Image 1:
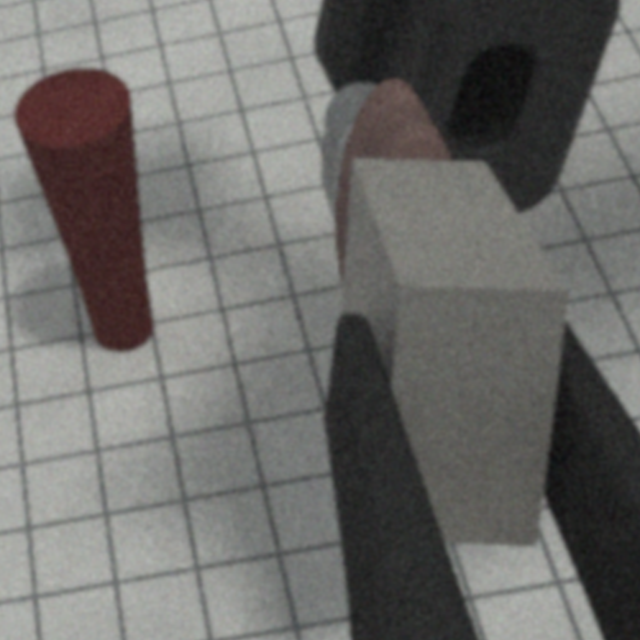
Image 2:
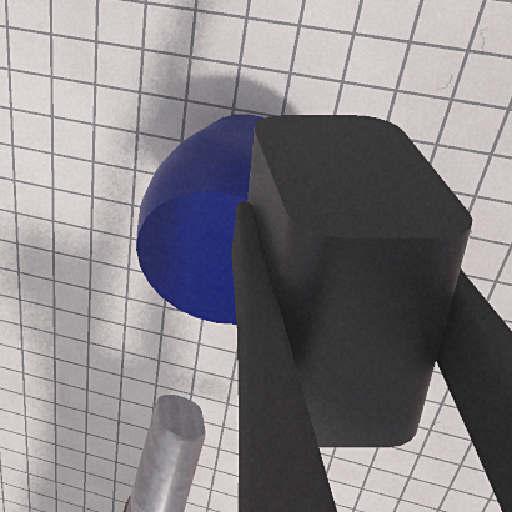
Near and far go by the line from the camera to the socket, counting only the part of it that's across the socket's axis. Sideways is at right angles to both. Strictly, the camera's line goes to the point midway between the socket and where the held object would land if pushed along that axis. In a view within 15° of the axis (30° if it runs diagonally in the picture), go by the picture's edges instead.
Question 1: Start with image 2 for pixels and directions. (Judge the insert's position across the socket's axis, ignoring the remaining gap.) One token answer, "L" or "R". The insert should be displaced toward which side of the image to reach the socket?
R
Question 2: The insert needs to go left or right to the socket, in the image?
Right
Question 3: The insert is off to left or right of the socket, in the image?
Left
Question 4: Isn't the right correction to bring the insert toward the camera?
No
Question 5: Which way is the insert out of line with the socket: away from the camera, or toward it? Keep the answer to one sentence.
It is out of line toward the camera.
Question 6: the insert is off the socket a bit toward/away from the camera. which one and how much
toward, 4.6 mm
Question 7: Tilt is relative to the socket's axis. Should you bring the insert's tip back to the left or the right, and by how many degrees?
The left, 9°
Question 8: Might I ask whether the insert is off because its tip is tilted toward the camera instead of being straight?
No
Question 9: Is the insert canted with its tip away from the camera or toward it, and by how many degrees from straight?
Tip away from the camera, 21°
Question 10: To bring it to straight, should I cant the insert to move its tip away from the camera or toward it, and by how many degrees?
Tip toward the camera, 21°
